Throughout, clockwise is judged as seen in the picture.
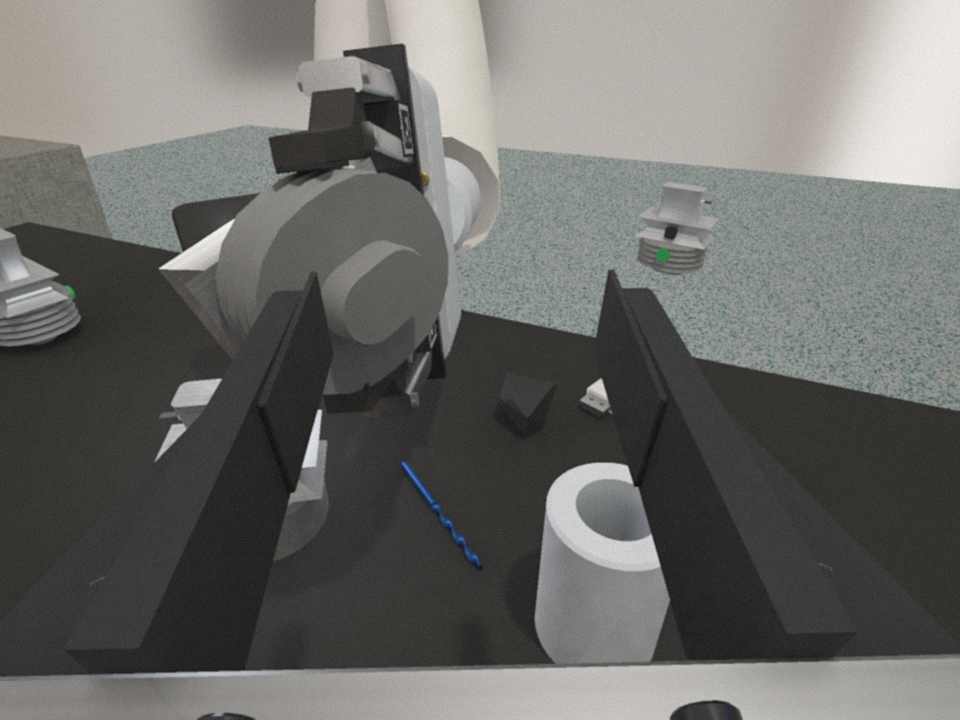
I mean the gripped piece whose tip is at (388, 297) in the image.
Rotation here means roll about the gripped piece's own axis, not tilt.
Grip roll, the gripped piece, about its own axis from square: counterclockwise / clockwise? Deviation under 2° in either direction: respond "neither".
Counterclockwise
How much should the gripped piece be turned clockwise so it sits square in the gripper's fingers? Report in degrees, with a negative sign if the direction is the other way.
23
